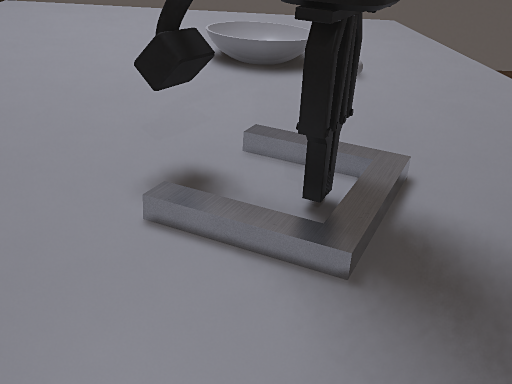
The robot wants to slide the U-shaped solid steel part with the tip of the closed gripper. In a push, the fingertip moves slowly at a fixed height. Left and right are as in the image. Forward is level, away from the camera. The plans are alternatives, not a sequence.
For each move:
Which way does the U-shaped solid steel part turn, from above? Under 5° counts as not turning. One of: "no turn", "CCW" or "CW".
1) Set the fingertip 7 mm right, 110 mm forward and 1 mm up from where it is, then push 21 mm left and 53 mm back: CCW
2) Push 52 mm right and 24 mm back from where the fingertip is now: no turn
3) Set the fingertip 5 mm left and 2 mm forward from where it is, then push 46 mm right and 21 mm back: no turn
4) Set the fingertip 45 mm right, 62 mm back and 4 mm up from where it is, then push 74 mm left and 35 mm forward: CW
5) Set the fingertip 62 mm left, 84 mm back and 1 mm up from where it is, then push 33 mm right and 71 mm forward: CW
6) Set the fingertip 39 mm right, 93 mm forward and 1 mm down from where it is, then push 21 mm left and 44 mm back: no turn
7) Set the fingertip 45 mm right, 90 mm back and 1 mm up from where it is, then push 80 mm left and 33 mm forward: CW
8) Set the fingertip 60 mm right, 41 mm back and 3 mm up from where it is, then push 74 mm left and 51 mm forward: no turn
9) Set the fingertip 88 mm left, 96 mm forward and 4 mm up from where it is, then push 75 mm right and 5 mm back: CW
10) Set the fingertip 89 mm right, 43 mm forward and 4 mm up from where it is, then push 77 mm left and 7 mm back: CCW
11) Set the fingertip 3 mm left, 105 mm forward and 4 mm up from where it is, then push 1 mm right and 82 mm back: no turn
